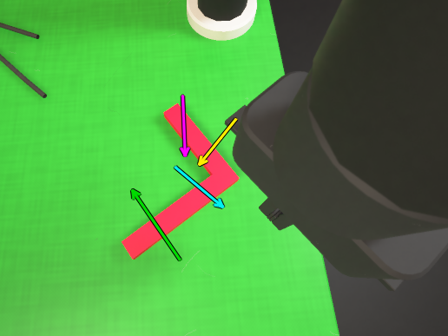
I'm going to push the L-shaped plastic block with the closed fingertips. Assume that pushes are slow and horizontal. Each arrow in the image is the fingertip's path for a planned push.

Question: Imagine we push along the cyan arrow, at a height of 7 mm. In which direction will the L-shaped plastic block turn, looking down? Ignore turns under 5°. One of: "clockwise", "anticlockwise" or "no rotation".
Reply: no rotation
